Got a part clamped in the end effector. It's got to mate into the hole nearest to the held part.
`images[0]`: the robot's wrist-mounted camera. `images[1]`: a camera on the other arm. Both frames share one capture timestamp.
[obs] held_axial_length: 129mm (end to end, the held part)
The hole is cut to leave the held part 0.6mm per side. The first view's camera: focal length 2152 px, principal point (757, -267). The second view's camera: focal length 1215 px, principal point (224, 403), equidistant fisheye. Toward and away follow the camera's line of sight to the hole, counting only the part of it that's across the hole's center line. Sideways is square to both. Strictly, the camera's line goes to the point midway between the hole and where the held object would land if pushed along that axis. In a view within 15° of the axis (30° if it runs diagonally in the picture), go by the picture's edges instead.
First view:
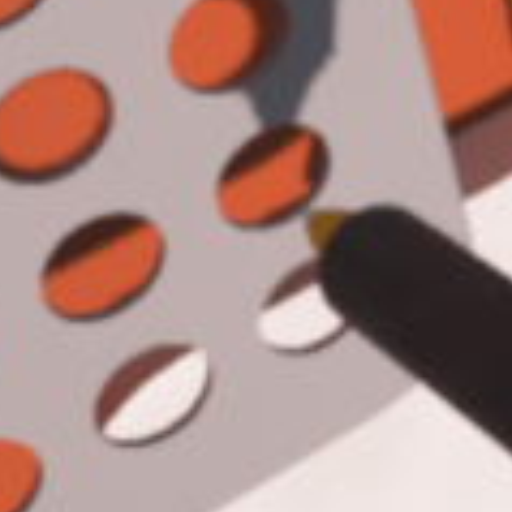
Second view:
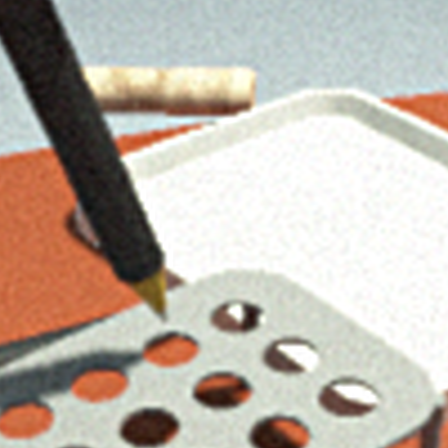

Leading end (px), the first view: (306, 213)
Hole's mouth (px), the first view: (274, 177)
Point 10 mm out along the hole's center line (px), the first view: (313, 226)
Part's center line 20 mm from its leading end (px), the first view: (382, 269)
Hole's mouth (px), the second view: (170, 349)
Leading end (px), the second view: (166, 321)
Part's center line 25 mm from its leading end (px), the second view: (129, 241)
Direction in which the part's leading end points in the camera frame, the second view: [0.29, 0.64, 0.71]
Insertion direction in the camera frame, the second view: [0.03, 0.77, 0.64]
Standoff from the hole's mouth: 8.3 mm
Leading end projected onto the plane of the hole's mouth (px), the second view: (168, 350)
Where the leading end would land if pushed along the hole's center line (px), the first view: (274, 173)
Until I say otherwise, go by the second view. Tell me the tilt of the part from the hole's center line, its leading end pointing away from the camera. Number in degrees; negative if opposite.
+7.2
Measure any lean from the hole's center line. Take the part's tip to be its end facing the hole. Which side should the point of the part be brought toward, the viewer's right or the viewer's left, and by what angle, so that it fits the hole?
The viewer's left, 15.7°
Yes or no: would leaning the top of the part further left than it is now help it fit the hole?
no
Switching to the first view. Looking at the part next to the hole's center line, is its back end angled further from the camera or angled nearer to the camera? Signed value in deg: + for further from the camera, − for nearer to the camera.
-15.8
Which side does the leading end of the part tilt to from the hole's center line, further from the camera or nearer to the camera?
Further
